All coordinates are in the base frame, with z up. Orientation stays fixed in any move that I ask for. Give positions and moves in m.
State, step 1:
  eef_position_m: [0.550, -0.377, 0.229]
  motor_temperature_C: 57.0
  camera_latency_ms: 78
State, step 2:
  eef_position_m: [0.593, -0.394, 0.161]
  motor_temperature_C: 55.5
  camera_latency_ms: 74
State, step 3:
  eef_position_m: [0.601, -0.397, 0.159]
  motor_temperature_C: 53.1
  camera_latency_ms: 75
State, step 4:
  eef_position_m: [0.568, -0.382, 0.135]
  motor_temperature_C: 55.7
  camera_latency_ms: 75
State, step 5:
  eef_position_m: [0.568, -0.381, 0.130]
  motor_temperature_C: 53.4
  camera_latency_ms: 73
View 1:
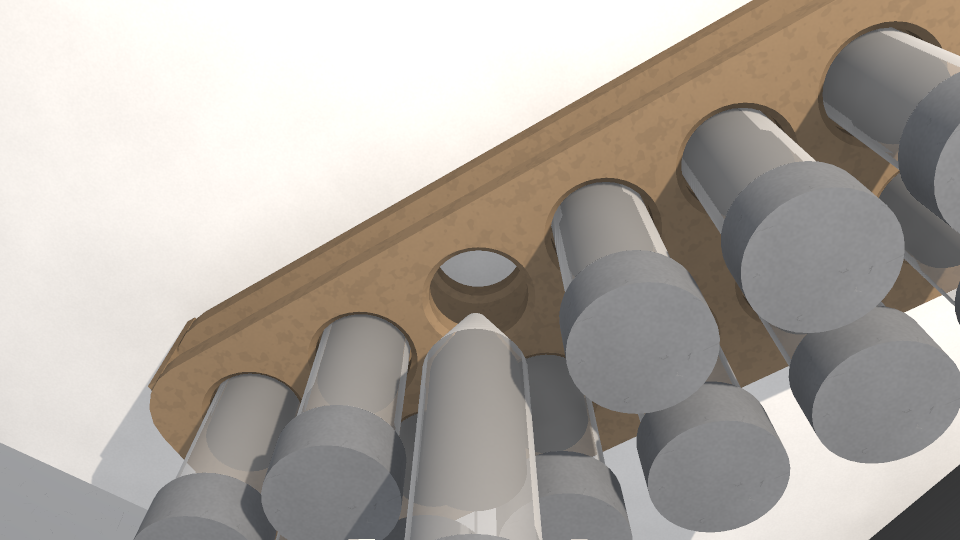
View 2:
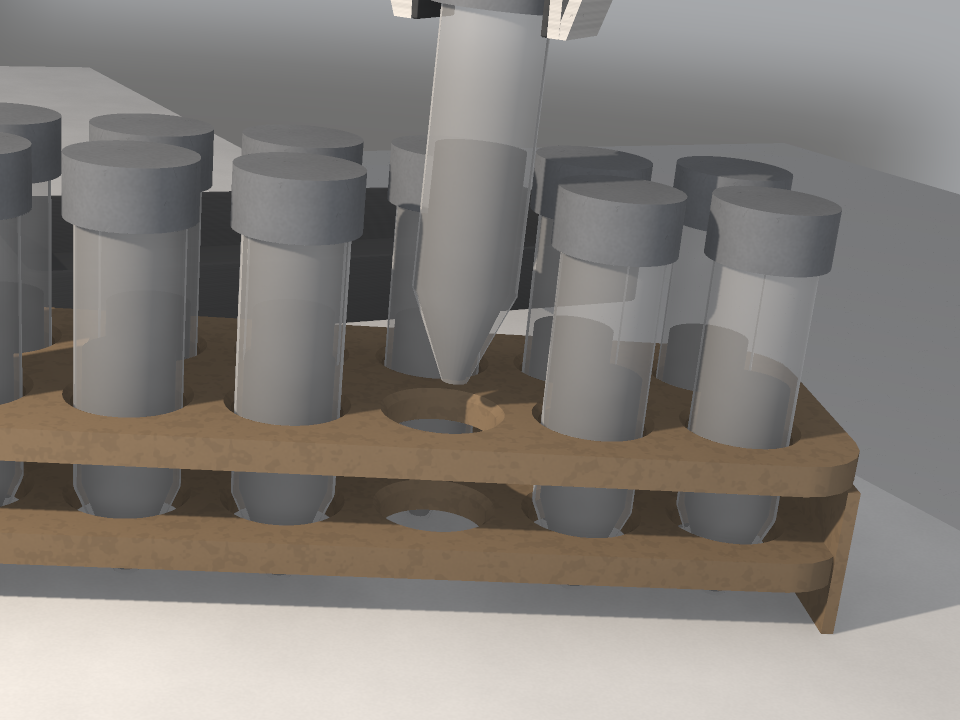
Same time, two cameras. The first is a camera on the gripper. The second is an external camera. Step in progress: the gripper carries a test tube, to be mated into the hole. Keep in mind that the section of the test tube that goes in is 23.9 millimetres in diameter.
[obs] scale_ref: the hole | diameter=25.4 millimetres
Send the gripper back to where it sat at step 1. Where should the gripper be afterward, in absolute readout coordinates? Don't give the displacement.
[0.550, -0.377, 0.229]
